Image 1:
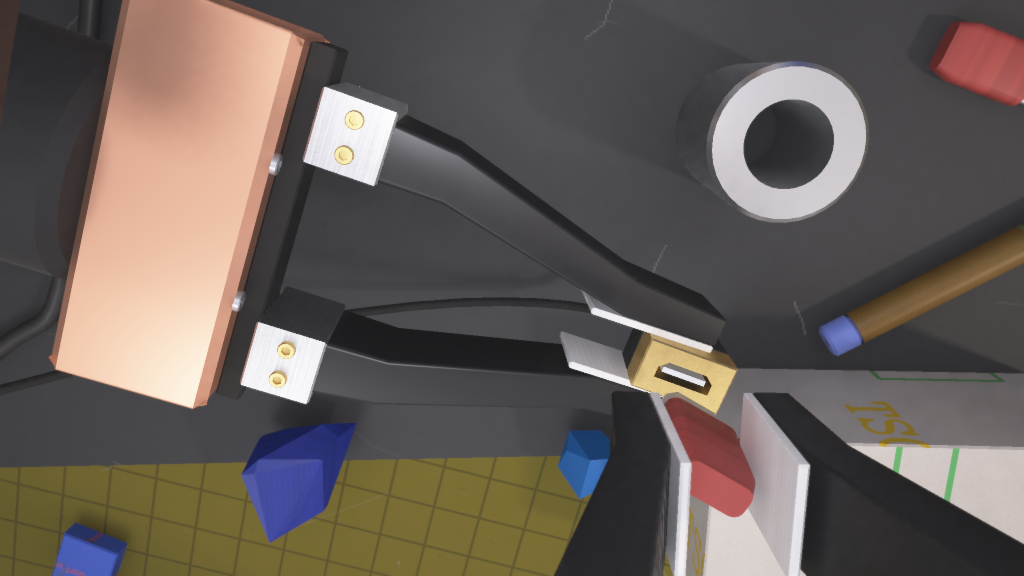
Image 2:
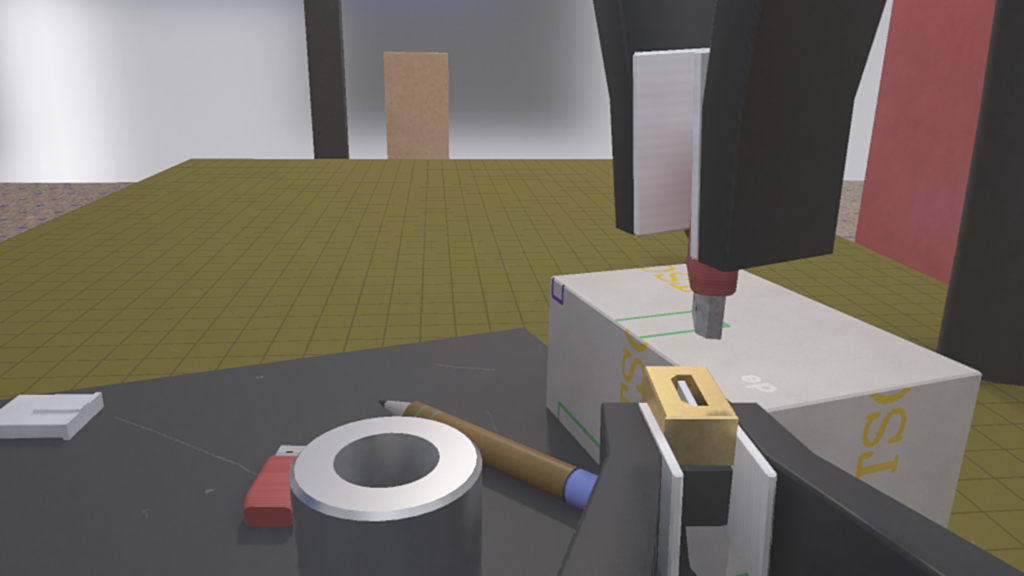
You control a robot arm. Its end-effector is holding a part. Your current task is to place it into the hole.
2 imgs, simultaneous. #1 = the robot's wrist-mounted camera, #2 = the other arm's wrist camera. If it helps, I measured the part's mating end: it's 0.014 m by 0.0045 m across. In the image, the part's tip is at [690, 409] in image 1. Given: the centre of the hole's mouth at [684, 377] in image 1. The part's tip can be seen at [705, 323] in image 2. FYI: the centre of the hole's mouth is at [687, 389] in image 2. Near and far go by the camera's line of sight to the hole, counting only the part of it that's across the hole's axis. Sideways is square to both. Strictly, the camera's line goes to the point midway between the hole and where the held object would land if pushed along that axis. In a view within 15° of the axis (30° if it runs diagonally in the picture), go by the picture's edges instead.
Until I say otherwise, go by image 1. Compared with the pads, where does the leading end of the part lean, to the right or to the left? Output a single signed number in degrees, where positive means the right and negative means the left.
+5
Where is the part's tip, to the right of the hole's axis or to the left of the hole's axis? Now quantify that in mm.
1.6 mm left
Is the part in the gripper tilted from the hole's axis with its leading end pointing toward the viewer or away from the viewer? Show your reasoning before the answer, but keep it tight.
If it were straight, the part would be seen about 27° from end-on
It's seen about 24° from end-on
Its rear end leans 27 - 24 = 3° toward the viewer, so its leading end points away from the viewer
Answer: away
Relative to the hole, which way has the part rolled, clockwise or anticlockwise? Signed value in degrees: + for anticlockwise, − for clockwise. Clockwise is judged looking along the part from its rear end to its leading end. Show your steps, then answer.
Across its leading end, its midline runs from [685, 417] to [696, 402]
Matched to the hole, that would run from [687, 418] to [694, 401]
So it's rolled about 9° clockwise
Answer: -9
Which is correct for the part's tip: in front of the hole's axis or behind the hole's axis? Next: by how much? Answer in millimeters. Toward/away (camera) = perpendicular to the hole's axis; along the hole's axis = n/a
1.7 mm behind
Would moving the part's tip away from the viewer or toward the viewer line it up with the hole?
toward
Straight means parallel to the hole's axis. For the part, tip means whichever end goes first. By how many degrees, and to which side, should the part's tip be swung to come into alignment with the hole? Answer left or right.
3 degrees, left
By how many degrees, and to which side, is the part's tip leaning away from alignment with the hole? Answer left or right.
3 degrees, right
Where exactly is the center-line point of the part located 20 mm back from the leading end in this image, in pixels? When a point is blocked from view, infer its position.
[702, 449]
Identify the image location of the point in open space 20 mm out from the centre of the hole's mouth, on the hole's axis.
[700, 412]
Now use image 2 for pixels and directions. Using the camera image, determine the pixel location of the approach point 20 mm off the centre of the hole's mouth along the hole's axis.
[695, 292]
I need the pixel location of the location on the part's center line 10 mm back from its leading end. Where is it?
[710, 274]
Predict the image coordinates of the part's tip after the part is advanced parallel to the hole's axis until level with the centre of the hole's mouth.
[699, 389]
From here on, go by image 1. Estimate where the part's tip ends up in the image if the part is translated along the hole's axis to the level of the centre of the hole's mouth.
[680, 386]
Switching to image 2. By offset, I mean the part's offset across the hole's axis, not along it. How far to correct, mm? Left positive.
2.3 mm
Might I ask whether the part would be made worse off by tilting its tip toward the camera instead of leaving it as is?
No
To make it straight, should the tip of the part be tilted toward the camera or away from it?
The tip should be tilted 4° toward the camera.
